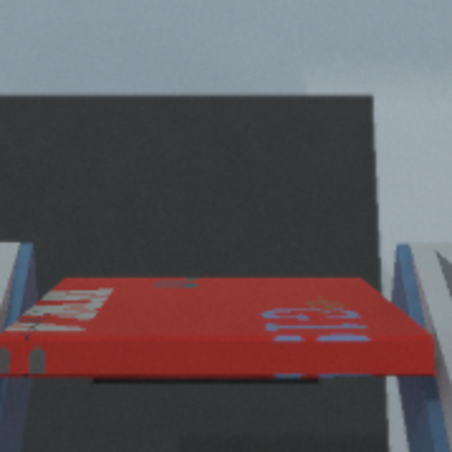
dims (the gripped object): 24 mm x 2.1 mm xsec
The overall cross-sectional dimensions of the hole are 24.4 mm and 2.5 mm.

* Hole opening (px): (206, 371)
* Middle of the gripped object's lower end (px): (213, 291)
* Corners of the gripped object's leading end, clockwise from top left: (65, 277), (360, 277), (361, 305), (64, 305)
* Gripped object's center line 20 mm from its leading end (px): (214, 326)
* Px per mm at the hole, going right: 9.2
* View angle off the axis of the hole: 3°
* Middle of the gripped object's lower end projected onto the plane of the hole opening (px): (213, 296)
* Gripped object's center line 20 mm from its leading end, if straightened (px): (212, 286)
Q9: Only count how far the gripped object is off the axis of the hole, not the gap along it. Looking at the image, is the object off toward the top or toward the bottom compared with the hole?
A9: It's off toward the top of the image.
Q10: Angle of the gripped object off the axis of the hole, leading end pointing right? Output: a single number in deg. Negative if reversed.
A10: 0
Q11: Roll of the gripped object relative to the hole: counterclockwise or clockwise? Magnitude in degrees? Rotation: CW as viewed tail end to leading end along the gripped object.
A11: 0°
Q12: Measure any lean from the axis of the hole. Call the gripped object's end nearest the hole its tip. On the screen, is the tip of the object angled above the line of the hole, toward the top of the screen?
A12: Yes
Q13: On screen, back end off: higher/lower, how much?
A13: Lower, 7°
